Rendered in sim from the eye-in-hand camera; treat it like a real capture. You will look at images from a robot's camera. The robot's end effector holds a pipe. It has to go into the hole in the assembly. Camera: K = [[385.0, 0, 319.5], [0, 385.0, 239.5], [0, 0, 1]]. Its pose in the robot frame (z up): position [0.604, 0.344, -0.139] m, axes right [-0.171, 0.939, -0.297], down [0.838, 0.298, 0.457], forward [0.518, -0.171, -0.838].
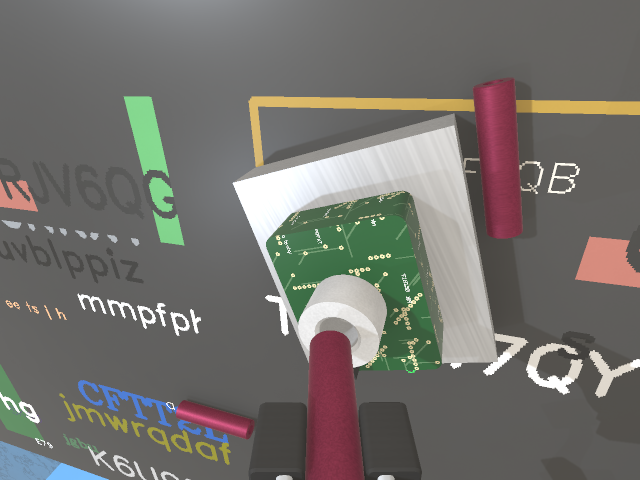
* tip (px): (330, 346)
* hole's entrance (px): (337, 336)
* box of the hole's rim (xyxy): [318, 319, 357, 351]
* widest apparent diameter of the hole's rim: 41 px
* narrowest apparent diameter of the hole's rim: 29 px
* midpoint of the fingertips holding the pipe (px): (332, 418)
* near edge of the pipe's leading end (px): (335, 330)
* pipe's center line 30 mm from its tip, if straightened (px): (294, 436)
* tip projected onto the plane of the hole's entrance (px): (337, 328)
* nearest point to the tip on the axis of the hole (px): (330, 354)
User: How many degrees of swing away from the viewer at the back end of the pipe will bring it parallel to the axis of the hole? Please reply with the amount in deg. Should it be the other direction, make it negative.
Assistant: +7
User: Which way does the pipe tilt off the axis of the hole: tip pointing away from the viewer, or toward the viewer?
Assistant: away
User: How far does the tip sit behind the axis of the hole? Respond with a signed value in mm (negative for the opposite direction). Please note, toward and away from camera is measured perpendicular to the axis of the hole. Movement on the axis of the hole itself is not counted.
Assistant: -2.9
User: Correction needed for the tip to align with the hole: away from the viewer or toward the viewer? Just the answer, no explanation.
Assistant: away
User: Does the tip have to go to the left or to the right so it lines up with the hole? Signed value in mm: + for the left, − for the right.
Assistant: -0.9
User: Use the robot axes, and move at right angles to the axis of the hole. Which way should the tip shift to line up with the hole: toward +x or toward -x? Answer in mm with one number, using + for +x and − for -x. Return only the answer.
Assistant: +2.9
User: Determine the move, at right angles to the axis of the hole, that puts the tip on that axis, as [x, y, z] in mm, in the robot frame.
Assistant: [2.9, 0.7, 0.0]
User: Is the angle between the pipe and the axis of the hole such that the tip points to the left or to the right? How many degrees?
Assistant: left, 16°
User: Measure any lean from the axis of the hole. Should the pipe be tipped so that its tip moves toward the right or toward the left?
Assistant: Its tip should move toward the right.
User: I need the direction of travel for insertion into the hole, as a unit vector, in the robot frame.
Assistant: [0.00, 0.00, -1.00]
